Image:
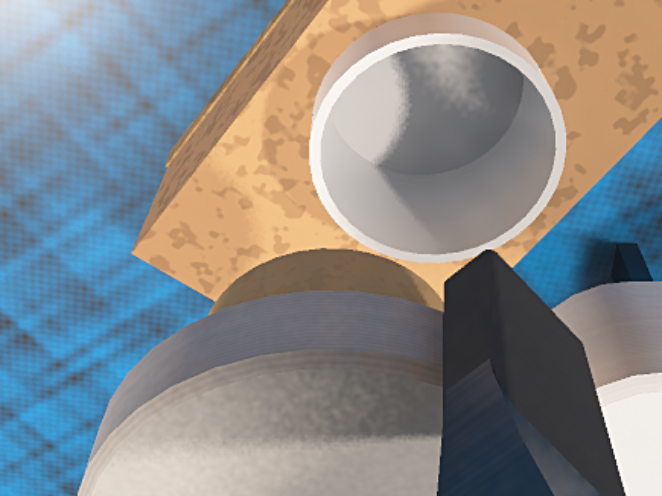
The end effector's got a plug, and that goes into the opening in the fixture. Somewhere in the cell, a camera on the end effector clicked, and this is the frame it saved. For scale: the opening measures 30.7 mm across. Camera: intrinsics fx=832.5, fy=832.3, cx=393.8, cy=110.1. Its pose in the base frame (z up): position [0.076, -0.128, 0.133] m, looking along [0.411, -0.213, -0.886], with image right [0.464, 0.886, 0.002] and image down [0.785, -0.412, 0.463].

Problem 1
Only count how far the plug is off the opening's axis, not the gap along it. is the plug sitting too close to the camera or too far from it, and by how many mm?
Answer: too far from the camera, 12.0 mm
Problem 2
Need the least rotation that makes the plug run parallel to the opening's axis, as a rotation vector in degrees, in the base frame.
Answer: [0, -2, 0]
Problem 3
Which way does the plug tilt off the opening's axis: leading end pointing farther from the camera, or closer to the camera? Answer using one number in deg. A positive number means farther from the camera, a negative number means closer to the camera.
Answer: -2
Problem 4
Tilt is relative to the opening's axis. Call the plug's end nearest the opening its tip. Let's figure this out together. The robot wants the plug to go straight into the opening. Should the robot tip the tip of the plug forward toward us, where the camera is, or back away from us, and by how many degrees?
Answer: Back away from us, 2 degrees.
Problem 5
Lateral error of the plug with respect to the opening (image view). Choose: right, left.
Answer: Left
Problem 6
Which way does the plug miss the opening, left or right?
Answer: left
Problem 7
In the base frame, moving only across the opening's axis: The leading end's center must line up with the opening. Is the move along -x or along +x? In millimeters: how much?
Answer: -x, 4.8 mm
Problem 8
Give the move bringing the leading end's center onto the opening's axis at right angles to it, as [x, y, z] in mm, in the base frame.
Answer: [-4.8, 18.2, -1.3]
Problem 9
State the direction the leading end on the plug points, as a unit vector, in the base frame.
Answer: [-0.01, -0.06, -1.00]
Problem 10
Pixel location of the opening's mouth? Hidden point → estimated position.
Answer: (438, 155)
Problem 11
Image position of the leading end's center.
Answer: (329, 352)
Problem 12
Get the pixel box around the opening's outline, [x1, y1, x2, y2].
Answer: [320, 44, 555, 254]
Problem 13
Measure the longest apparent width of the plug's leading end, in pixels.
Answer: 254 px
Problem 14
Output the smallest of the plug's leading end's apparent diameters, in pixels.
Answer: 194 px
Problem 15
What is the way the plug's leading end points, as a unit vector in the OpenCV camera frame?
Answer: [-0.06, -0.45, 0.89]
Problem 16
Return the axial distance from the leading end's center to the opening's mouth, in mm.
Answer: 22.1 mm
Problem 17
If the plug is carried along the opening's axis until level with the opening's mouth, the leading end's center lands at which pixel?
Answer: (333, 241)
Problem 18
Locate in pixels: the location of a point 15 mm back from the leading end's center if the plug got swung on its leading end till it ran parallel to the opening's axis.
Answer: (325, 459)
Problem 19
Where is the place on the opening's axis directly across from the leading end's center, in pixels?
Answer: (458, 252)
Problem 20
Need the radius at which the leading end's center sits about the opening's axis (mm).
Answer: 18.9 mm
